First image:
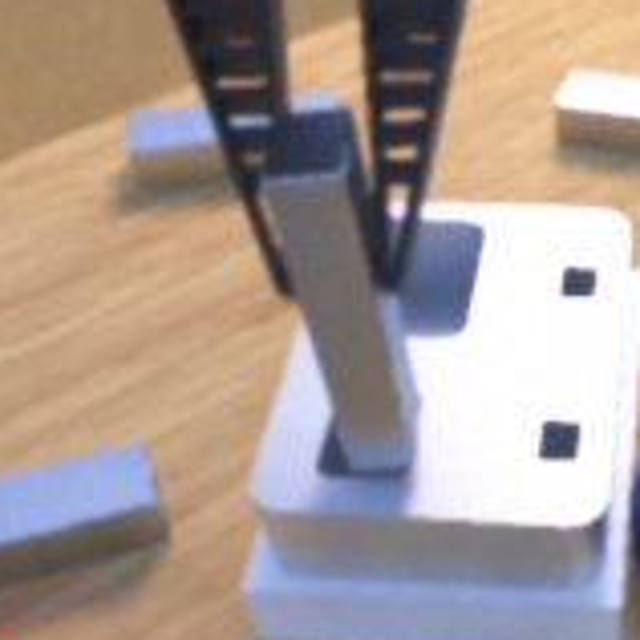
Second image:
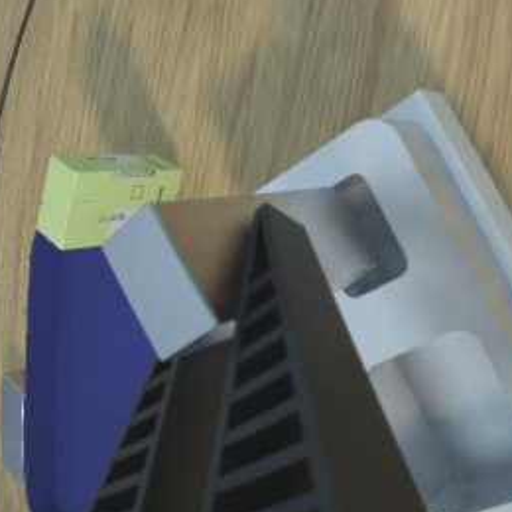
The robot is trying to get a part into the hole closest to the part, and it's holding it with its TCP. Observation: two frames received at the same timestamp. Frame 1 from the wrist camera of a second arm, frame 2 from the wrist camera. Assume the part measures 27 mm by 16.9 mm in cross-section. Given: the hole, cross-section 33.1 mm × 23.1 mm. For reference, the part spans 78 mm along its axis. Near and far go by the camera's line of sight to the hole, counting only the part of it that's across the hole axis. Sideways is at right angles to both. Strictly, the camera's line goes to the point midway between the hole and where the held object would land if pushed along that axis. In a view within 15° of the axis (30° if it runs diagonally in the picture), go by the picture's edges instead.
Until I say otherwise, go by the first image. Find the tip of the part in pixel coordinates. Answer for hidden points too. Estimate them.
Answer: (386, 432)

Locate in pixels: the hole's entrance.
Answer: (370, 432)

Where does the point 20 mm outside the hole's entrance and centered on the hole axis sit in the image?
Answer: (358, 370)

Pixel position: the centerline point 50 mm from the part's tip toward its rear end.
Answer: (339, 261)

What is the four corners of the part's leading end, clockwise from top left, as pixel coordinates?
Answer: (357, 402), (419, 395), (417, 464), (352, 471)

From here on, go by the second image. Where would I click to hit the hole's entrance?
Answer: (355, 236)

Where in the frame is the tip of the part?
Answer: (336, 238)

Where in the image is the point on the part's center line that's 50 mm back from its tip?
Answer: (239, 264)

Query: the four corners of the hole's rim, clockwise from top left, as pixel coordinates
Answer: (301, 205), (360, 168), (413, 270), (348, 302)

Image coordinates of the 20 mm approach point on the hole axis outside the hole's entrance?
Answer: (319, 247)

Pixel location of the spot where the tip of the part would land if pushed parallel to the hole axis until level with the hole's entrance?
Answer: (339, 237)

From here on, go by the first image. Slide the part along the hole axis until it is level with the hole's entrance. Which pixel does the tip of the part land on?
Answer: (387, 438)

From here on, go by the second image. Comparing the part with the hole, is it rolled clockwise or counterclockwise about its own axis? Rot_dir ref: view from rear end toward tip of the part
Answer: Counterclockwise

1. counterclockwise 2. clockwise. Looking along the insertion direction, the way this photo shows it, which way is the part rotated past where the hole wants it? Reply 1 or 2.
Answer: 1

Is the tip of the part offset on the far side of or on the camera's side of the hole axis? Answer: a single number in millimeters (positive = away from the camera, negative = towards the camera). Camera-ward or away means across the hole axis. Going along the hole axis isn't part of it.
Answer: 5

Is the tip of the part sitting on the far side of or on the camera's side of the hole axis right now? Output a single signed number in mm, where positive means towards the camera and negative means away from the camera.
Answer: -5

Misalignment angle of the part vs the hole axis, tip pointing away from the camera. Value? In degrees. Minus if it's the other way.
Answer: 4

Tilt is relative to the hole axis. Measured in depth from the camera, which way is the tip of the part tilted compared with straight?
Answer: Away from the camera

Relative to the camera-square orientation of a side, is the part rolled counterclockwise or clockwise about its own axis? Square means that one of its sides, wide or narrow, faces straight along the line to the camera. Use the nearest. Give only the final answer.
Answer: Counterclockwise

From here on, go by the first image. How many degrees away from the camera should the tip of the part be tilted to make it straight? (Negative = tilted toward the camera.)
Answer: 2°

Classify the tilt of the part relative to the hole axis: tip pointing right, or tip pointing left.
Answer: Right

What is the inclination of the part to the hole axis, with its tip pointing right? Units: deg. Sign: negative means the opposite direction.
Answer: 4
